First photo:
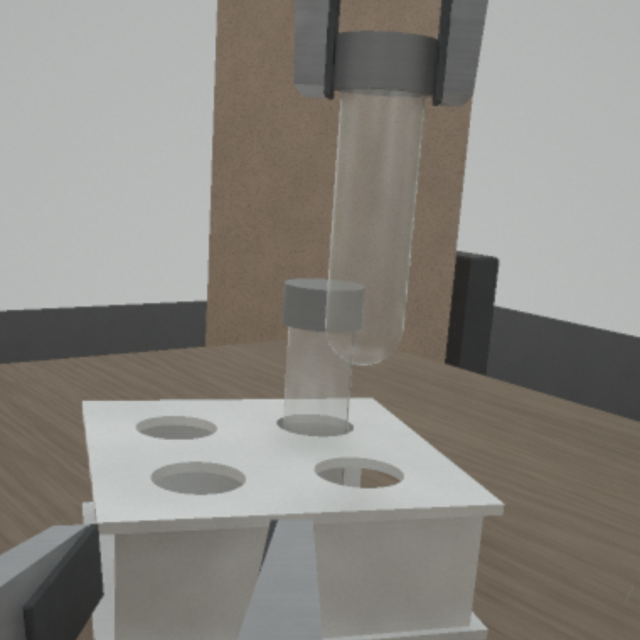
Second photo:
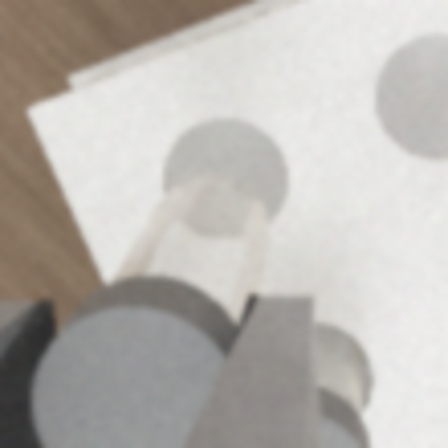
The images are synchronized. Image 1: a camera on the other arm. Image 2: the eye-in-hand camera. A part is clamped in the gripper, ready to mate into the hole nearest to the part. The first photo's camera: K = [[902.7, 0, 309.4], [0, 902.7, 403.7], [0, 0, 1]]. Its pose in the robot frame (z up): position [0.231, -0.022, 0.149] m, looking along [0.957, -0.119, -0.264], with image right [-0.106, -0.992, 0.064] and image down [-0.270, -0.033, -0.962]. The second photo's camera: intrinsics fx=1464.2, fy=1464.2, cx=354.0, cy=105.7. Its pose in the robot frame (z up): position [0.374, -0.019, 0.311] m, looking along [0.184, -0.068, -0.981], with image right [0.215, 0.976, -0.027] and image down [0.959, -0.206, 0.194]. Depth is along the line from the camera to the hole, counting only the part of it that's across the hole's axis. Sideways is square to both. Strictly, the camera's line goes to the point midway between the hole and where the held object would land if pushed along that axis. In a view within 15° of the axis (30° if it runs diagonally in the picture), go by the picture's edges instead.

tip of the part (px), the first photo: (361, 363)
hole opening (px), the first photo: (359, 472)
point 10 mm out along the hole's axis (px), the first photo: (362, 430)
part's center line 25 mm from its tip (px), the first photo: (370, 250)
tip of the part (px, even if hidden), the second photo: (216, 222)
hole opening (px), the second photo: (226, 179)
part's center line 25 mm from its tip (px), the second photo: (193, 274)
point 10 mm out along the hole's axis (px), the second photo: (218, 195)
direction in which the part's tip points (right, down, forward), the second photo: [0.03, -0.19, 0.98]
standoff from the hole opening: 25.6 mm
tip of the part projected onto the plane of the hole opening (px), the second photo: (235, 179)
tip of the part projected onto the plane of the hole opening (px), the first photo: (352, 471)

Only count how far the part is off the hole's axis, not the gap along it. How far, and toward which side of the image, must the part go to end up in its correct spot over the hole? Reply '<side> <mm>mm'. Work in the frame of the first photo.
right 1.5mm

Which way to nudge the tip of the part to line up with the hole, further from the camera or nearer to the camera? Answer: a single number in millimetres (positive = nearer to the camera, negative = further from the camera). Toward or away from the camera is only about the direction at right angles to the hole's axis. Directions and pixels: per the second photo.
-0.7
